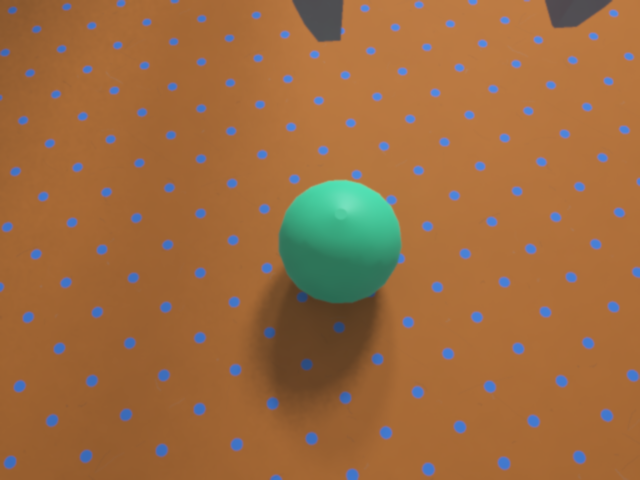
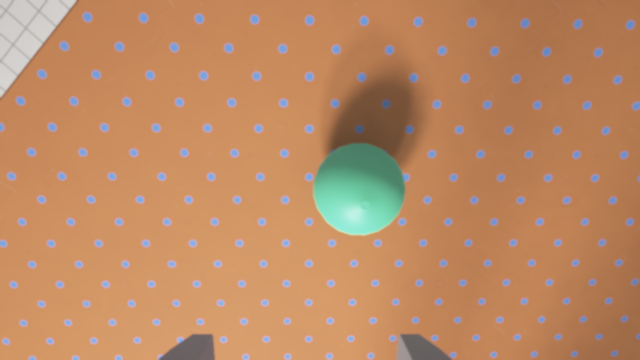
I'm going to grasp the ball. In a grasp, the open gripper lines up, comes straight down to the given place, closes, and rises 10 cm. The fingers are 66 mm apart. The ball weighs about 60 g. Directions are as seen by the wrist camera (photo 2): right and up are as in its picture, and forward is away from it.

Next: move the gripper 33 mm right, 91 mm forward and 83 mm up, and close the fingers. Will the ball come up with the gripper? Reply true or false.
false

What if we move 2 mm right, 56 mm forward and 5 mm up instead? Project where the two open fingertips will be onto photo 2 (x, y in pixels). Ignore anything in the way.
[248, 292] and [379, 293]

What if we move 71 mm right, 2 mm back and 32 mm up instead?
[414, 262] and [597, 263]

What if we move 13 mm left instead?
[178, 351] and [361, 351]
